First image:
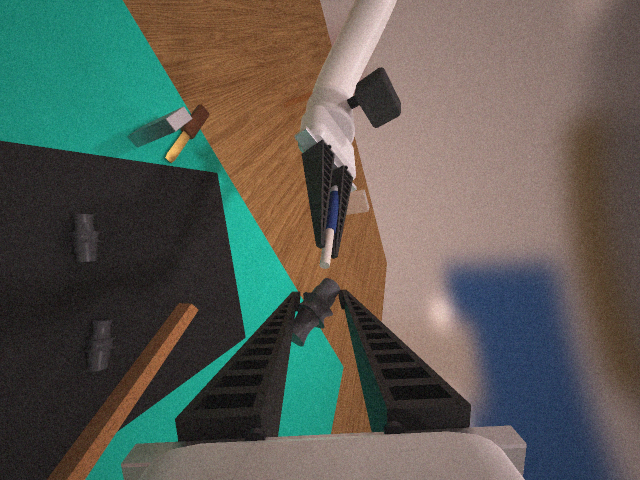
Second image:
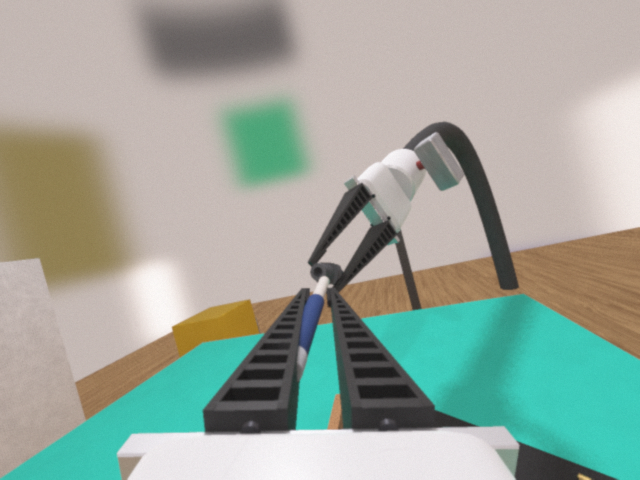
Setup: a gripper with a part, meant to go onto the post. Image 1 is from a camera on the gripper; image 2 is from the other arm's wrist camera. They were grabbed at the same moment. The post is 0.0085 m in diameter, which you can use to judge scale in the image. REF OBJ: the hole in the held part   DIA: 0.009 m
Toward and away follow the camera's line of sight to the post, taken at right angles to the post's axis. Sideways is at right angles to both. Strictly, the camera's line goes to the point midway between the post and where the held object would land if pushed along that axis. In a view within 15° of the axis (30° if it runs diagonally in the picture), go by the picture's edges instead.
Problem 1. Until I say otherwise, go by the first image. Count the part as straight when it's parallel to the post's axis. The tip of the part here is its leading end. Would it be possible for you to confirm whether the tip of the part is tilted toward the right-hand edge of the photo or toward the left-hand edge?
It is tilted toward the right-hand edge.
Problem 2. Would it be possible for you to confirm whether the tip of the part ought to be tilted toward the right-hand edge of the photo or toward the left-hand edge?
It ought to be tilted toward the left-hand edge.
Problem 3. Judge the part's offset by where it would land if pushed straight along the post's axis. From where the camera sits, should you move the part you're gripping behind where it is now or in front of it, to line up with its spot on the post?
In front
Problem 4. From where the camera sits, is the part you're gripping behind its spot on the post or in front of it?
Behind
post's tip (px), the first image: (324, 265)
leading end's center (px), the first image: (331, 285)
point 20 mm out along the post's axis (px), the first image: (321, 286)
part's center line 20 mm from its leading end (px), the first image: (317, 304)
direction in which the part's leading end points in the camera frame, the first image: [0.54, -0.59, 0.60]
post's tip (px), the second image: (324, 281)
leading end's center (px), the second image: (317, 271)
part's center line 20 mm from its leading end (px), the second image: (326, 273)
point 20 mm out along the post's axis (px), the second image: (327, 273)
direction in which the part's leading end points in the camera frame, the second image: [-0.40, -0.19, -0.90]
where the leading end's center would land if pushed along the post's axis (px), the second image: (315, 277)
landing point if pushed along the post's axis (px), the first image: (333, 269)
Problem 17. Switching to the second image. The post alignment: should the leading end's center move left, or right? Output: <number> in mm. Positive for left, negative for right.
-9
